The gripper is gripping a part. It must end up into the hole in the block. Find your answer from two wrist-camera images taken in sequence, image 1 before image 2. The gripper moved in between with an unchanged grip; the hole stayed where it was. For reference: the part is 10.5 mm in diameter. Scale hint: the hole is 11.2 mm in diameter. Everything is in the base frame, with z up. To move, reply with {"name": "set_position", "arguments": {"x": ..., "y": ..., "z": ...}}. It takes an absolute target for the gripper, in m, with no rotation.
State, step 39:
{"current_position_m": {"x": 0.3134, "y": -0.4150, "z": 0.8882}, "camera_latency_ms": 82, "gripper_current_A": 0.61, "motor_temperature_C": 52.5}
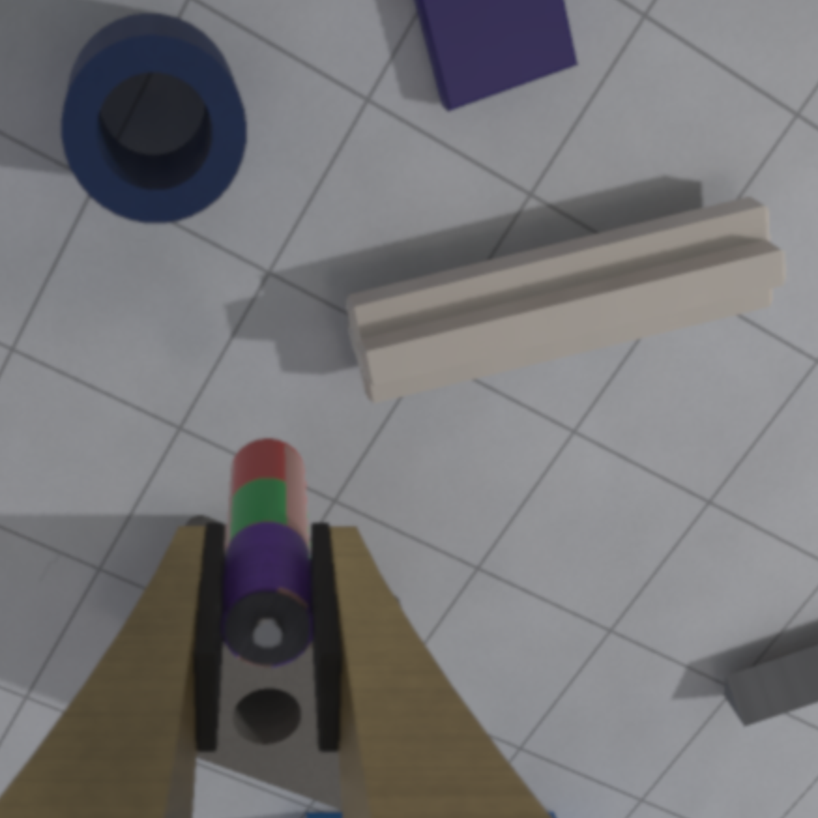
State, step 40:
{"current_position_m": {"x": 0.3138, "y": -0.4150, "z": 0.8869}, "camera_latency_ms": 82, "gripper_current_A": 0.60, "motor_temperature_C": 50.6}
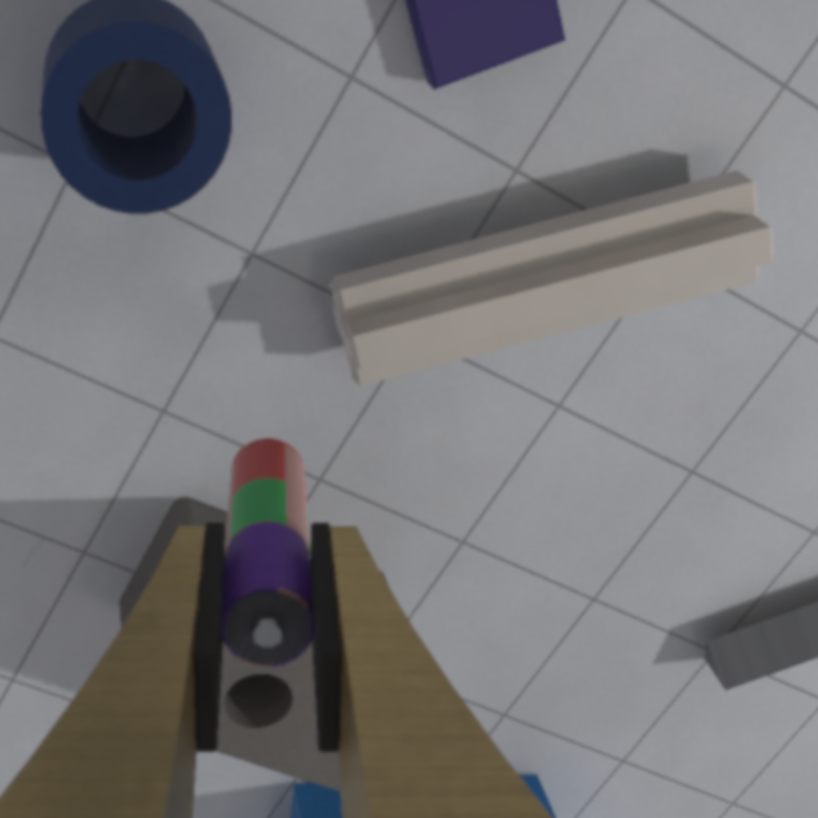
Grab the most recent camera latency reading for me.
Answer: 82 ms
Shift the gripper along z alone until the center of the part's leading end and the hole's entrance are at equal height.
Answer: {"name": "set_position", "arguments": {"x": 0.3138, "y": -0.4150, "z": 0.8828}}
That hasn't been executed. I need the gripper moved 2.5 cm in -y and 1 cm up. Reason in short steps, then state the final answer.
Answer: Now at {"x": 0.3138, "y": -0.4150, "z": 0.8869}
Move by {"x": 0.0000, "y": -0.0250, "z": 0.0100}
x: 0.3138 + 0.0000 = 0.3138
y: -0.4150 - 0.0250 = -0.4400
z: 0.8869 + 0.0100 = 0.8969
So: {"name": "set_position", "arguments": {"x": 0.3138, "y": -0.4400, "z": 0.8969}}
